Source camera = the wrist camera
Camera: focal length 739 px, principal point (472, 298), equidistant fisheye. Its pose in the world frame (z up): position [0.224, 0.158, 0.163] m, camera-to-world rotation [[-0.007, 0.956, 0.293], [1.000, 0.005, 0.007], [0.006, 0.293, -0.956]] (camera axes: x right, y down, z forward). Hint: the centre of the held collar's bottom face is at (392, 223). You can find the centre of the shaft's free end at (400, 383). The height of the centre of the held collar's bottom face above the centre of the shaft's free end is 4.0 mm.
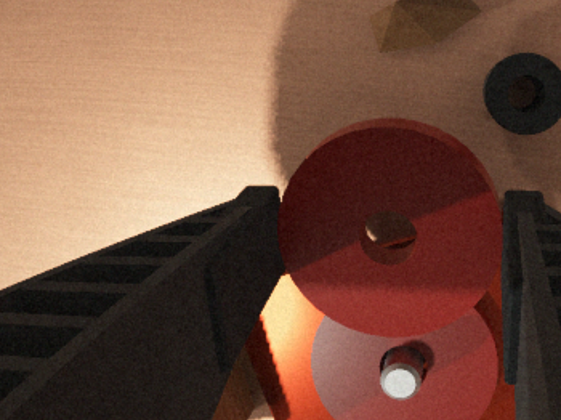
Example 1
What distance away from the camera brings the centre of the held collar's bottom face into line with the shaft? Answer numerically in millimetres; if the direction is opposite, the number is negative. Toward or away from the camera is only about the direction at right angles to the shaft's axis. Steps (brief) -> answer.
Leading end at (392, 223), shaft at (400, 383)
Gap along the axis ≈ 4.0 mm
Pushed straight on, it lands at (394, 219)
Its miss has a component of 155.6 px closer to the camera
Scale that way ≈ 4.68 px/mm
Offset = 155.6 / 4.68 = 33.2 mm
Answer: 33.2

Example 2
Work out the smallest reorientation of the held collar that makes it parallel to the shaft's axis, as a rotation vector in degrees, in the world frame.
[-1, -11, 0]

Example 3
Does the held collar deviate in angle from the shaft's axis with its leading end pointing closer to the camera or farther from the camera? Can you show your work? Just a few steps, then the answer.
If it were straight, the held collar would be seen about 13° from end-on
It's seen about 23° from end-on
Its rear end leans 23 - 13 = 10° farther from the camera, so its leading end points closer to the camera
Answer: Closer

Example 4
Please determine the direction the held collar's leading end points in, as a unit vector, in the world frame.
[-0.18, 0.02, -0.98]

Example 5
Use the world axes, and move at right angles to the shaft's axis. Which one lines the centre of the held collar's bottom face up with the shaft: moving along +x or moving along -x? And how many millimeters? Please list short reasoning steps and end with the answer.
Move right ≈ 10.8 mm, along [0.30, 0.95, 0.00]
Move farther from the camera ≈ 33.2 mm, along [0.95, -0.30, 0.00]
x: 10.8 × 0.3 + 33.2 × 0.95 = 34.8 mm
Answer: +x, 34.8 mm
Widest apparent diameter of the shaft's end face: 31 px
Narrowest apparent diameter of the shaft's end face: 28 px
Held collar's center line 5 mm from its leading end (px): (389, 233)
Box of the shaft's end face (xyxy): [384, 369, 415, 397]
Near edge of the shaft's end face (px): (404, 370)
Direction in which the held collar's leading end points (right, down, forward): [0.02, -0.46, 0.89]
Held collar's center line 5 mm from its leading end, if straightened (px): (390, 229)
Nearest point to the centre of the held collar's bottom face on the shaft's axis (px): (398, 391)
